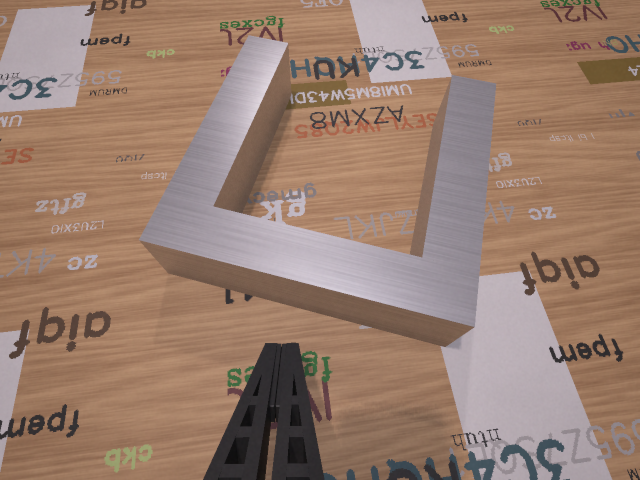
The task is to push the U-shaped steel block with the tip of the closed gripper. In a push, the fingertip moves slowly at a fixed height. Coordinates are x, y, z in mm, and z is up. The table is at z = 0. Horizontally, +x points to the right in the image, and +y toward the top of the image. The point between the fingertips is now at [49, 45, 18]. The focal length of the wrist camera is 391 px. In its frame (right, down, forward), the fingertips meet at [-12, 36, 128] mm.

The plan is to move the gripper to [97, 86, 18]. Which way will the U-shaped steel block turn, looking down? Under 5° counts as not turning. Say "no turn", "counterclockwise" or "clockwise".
counterclockwise

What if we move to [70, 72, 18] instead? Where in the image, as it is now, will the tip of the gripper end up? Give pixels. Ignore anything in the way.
[342, 273]
